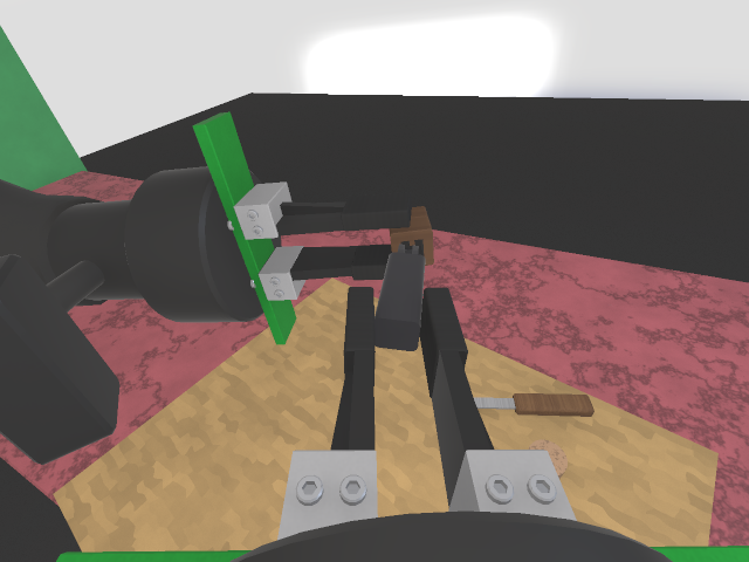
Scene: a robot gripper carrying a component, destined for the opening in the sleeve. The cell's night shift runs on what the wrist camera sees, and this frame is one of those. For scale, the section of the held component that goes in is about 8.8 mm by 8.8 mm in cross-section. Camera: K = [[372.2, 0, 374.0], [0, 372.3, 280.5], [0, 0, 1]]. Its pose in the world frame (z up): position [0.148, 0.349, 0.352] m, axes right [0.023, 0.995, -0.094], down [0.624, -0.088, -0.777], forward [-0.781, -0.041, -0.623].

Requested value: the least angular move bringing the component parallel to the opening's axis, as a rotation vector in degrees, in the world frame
[-1, 1, 10]
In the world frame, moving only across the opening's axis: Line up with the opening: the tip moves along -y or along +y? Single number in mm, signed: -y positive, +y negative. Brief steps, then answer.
Move right ≈ 2.2 mm, along [-0.01, 0.99, 0.12]
Move to the far side ≈ 0.3 mm, along [0.07, 0.12, -0.99]
y: 2.2 × 0.99 + 0.3 × 0.12 = 2.2 mm
=> -2.2
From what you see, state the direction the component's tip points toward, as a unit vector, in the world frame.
[-0.98, 0.17, -0.08]
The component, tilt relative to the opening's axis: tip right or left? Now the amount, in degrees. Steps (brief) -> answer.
Tip at (408, 253)
50 mm back along its center line: (397, 326)
If it were straight, that would be at (421, 327)
The difference has a component of 23.9 px left
At about 2.94 px/mm, that's 23.9 / 2.94 = 8.1 mm
Its back end leans asin(8.1 / 50) = 9° that way, so its tip points right
=> 9 deg right
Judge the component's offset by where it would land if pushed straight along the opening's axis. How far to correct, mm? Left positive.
-2.2 mm
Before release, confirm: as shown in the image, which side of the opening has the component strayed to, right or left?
Left
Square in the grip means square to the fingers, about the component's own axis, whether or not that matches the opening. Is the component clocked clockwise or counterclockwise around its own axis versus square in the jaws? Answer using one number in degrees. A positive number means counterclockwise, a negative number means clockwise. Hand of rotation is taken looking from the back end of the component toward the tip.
0
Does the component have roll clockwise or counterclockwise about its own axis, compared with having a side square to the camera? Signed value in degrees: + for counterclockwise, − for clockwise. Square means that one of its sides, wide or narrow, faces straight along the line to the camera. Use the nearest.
3
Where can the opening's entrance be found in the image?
(412, 250)
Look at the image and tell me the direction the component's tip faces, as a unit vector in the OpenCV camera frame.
[0.15, -0.56, 0.81]
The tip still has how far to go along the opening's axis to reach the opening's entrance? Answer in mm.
2.4 mm
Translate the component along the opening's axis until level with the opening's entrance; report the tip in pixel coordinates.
(407, 250)
